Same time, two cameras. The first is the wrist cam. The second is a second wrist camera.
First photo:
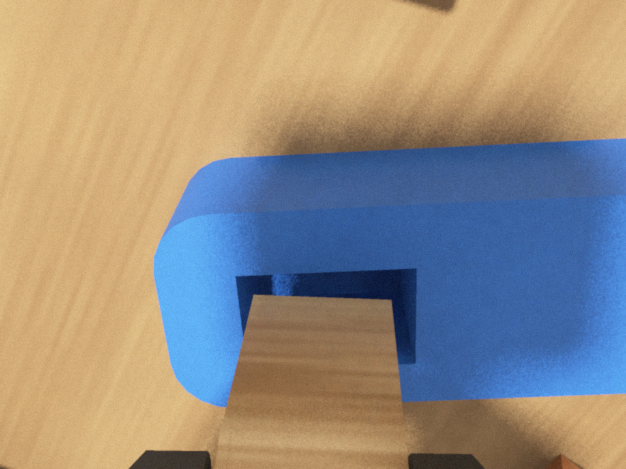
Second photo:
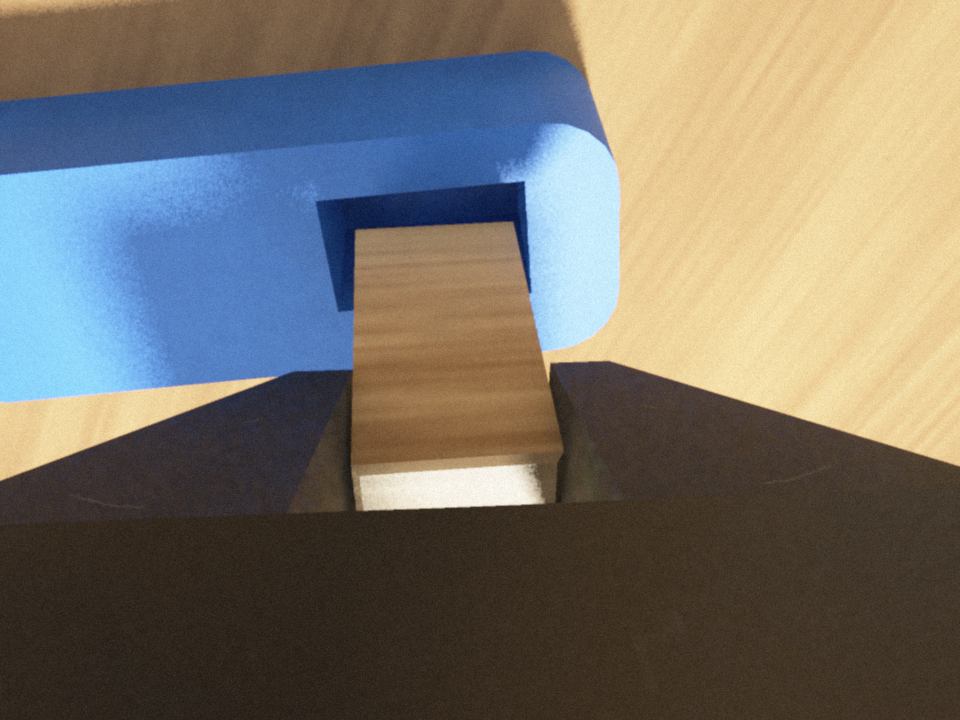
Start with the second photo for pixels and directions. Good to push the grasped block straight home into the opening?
No. Twist the grasped block 4 degrees counterclockwise, as seen from its back end. Then push it straight in.
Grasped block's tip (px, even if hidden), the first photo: (321, 324)
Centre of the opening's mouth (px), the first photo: (328, 321)
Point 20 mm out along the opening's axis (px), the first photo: (329, 425)
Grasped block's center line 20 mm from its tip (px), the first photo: (314, 432)
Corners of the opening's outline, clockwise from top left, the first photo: (235, 276), (416, 268), (415, 363), (247, 370)
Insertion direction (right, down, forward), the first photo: [0.01, -0.45, 0.89]
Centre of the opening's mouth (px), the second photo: (427, 249)
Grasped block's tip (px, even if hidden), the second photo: (435, 258)
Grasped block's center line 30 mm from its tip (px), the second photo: (452, 430)
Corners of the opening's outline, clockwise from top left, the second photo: (315, 201), (524, 180), (531, 293), (338, 312)
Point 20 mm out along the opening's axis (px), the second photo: (430, 354)
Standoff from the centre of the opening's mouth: 1.4 mm
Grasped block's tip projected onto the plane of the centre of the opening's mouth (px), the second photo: (435, 251)
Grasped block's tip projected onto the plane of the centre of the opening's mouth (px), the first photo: (321, 318)
